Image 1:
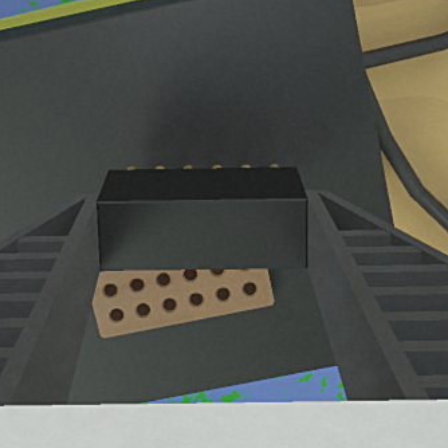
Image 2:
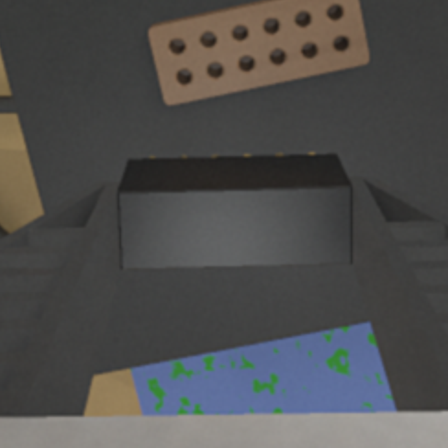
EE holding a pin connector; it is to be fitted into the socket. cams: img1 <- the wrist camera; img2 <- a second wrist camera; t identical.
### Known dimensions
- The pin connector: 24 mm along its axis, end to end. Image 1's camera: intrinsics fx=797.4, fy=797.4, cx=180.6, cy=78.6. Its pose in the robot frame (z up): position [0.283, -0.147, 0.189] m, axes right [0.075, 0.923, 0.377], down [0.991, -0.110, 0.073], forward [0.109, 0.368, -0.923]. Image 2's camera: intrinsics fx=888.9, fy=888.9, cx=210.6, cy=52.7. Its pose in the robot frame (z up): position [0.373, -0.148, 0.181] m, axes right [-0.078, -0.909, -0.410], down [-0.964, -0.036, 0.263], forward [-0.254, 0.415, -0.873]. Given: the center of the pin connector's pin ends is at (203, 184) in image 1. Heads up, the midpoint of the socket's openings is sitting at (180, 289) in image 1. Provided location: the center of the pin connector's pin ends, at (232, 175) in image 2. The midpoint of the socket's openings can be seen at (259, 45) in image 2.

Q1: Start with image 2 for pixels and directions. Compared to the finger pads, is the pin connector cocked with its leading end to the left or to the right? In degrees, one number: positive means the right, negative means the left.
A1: -1
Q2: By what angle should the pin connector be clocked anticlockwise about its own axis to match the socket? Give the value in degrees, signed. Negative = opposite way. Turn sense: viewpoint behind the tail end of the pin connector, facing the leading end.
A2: 11
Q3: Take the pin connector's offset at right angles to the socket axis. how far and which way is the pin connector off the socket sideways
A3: 4 mm left
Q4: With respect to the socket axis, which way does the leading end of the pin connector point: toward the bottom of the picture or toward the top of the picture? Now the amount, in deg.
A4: 2 degrees down
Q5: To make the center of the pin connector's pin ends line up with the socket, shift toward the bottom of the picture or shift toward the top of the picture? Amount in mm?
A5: 21 mm up
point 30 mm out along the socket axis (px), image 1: (175, 377)
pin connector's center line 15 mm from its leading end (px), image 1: (202, 214)
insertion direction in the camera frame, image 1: [0.02, -0.17, 0.98]
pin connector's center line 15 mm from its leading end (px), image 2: (234, 207)
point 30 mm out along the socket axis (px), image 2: (268, 90)
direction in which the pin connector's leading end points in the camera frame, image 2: [0.00, -0.17, 0.99]
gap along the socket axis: 2 mm
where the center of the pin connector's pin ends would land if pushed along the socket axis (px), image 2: (232, 172)
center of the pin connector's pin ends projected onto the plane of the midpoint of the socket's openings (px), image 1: (203, 181)
